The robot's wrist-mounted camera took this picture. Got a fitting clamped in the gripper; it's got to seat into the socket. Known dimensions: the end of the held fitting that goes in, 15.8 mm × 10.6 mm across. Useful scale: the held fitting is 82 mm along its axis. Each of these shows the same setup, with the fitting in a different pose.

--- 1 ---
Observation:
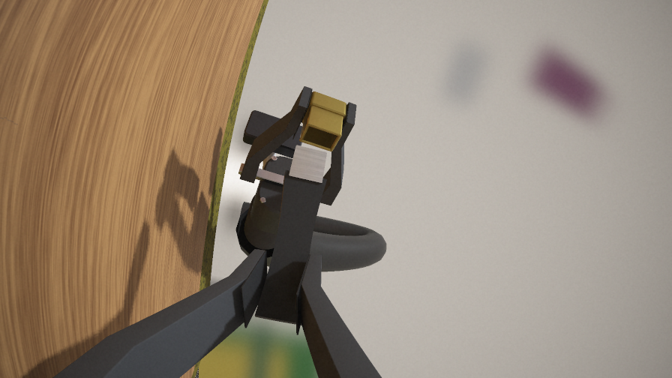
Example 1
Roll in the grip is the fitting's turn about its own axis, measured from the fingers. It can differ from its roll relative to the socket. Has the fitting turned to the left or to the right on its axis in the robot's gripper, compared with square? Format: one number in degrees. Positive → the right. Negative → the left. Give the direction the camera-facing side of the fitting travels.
14
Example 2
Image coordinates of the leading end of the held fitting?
(309, 154)
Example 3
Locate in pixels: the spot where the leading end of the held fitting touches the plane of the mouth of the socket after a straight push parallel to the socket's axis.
(314, 129)
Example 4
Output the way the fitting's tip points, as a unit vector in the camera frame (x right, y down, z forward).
[0.11, -0.86, 0.50]
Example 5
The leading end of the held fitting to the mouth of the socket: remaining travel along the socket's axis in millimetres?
18.4 mm

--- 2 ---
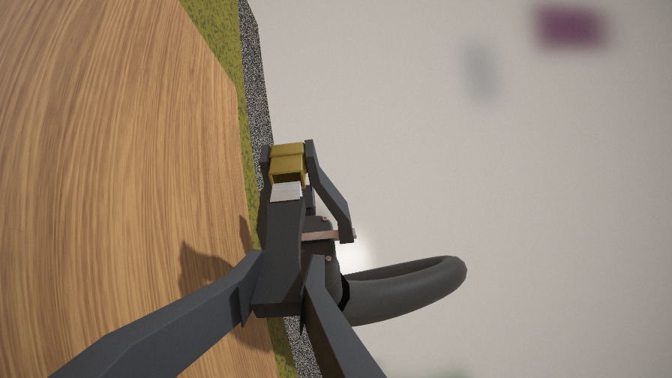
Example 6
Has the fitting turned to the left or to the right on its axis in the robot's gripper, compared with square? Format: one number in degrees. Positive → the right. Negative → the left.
-6
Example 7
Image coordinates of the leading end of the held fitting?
(288, 189)
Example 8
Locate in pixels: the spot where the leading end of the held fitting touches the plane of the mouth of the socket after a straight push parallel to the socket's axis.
(288, 179)
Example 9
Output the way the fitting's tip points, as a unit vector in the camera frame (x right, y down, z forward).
[-0.08, -0.54, 0.84]
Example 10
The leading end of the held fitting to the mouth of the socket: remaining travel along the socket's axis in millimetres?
9.5 mm

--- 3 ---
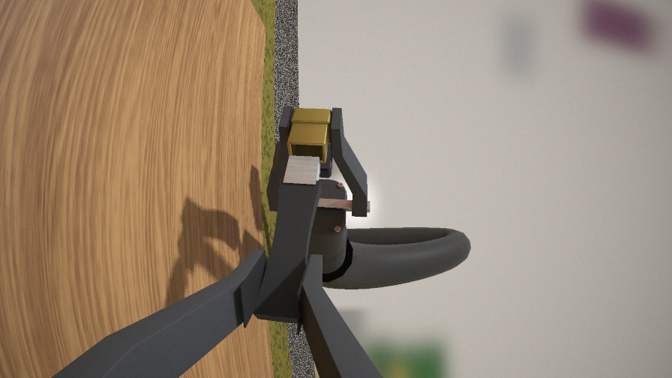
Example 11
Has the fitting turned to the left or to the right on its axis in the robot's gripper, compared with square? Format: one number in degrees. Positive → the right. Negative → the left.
0
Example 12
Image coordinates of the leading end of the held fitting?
(305, 162)
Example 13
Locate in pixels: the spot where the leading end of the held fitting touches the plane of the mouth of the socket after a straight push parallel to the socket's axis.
(306, 153)
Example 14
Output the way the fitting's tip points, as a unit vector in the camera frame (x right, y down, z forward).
[0.07, -0.79, 0.61]
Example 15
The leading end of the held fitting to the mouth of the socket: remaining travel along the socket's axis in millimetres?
6.9 mm

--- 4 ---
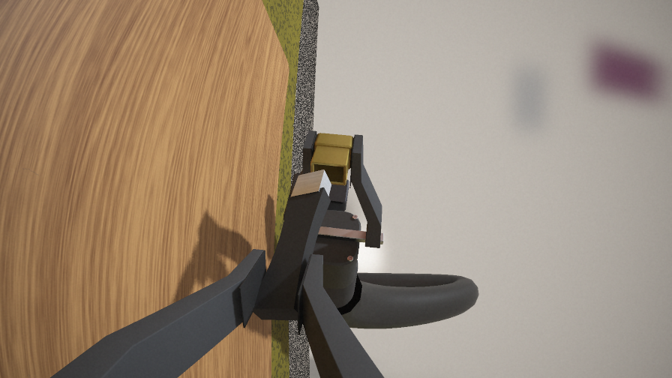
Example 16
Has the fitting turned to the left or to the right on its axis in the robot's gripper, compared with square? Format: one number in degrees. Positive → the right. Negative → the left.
-22
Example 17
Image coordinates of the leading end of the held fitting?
(315, 179)
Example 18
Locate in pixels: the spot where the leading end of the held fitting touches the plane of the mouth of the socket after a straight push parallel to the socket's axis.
(317, 171)
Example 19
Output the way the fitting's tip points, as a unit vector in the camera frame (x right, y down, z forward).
[0.13, -0.65, 0.75]
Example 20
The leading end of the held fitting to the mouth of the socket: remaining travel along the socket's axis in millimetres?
6.5 mm
